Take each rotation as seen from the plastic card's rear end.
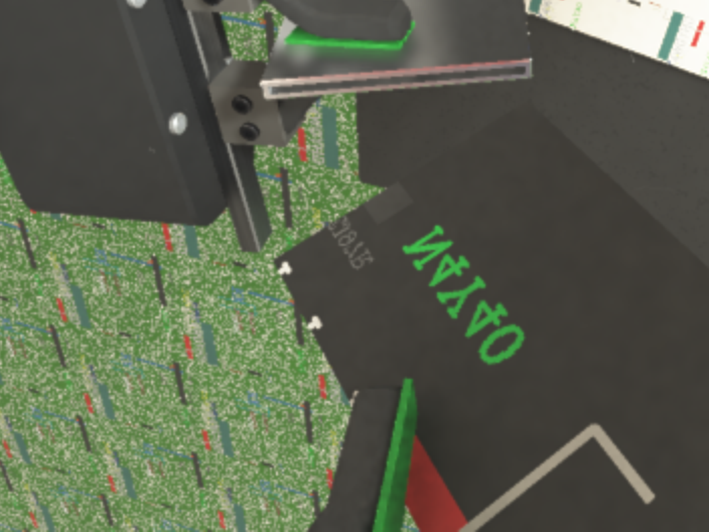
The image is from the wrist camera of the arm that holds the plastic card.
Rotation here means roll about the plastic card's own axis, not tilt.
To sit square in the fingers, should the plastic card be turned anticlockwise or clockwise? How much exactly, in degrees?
13 degrees clockwise
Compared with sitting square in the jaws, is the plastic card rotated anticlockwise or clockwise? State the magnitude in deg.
13 degrees anticlockwise
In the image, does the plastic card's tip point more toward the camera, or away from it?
away
